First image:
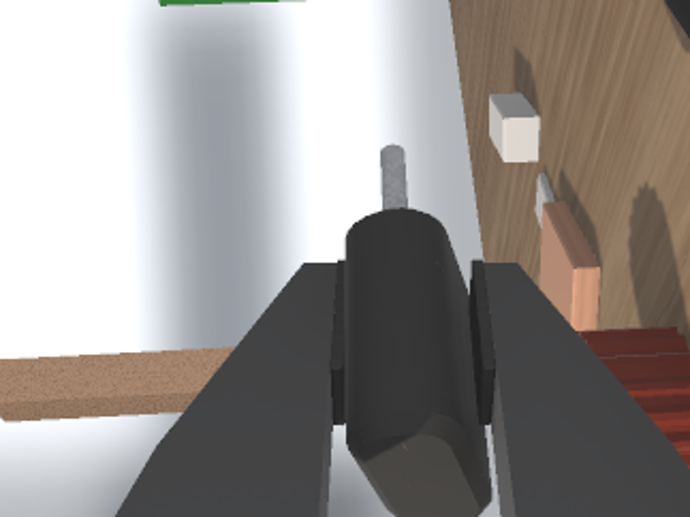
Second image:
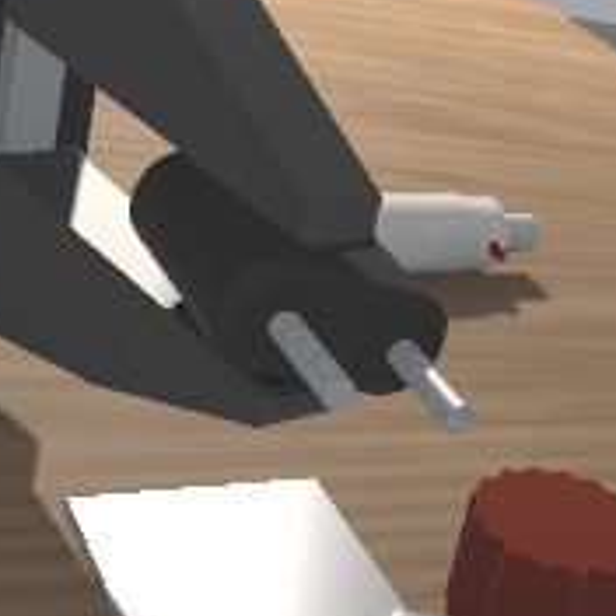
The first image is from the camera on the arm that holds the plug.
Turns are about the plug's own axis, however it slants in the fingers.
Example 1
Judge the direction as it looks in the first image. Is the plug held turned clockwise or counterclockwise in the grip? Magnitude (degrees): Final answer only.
15 degrees counterclockwise
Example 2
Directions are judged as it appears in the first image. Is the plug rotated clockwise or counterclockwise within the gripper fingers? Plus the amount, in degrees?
15 degrees counterclockwise
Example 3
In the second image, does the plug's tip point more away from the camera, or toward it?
Toward
